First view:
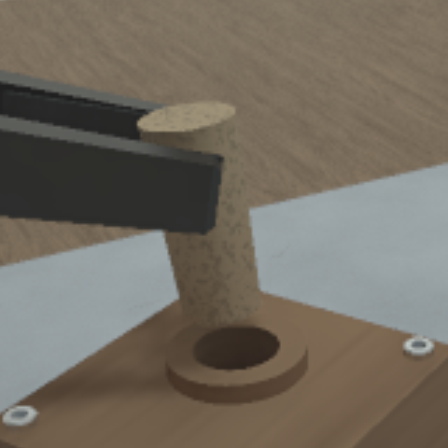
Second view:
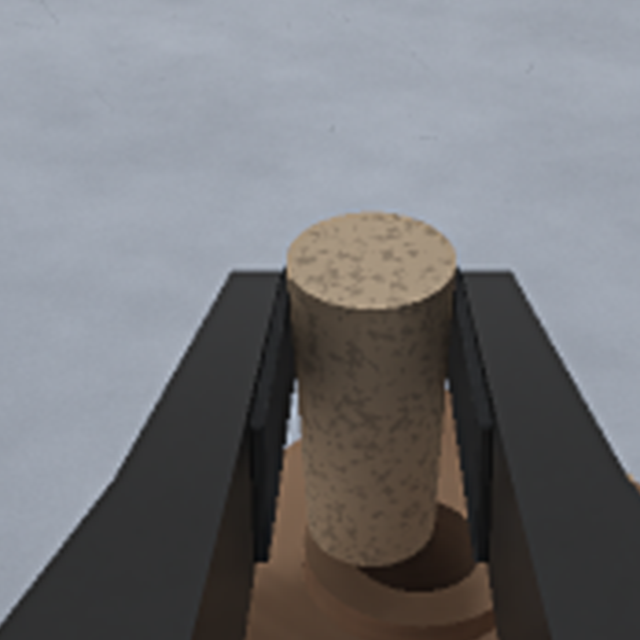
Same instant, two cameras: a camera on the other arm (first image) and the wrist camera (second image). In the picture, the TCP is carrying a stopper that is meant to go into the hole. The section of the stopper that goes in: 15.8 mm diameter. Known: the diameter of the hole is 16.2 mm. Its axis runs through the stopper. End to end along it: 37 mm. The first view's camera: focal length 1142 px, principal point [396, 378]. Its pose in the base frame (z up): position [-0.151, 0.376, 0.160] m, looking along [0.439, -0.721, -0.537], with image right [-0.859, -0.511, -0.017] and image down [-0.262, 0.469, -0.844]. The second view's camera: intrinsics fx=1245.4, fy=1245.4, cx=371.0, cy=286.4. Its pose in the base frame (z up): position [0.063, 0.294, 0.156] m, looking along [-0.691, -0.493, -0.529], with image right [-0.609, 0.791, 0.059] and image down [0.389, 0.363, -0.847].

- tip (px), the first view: [222, 307]
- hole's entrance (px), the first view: [236, 347]
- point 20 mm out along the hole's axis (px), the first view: [225, 250]
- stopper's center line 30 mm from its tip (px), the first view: [193, 153]
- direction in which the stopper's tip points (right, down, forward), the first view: [0.09, 0.87, 0.49]
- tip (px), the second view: [371, 517]
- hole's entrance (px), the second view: [413, 542]
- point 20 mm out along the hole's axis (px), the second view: [427, 409]
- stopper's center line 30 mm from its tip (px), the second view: [371, 310]
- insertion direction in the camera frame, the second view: [-0.06, 0.85, 0.53]
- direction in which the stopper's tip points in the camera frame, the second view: [0.00, 0.81, 0.59]
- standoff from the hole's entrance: 0.006 m
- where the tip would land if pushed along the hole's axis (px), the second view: [368, 552]
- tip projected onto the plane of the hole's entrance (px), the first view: [225, 333]
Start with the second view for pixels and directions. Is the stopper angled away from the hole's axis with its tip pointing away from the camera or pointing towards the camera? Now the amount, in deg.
away, 4 deg
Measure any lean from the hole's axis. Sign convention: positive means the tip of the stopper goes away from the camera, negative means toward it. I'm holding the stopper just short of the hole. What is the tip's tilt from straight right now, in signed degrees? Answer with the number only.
4
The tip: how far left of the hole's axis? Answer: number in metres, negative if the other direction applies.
0.005
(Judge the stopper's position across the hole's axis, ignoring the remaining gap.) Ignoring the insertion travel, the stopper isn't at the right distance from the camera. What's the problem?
It's too close to the camera.
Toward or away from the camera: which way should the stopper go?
Away from the camera
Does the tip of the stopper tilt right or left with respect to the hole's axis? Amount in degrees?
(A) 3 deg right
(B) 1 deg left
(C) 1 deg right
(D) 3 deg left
A
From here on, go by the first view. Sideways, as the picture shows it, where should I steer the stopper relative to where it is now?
Further right
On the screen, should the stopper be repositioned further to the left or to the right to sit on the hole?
It should be repositioned further to the right.
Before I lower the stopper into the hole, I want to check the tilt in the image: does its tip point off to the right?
Yes
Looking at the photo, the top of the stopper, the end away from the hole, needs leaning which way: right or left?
right
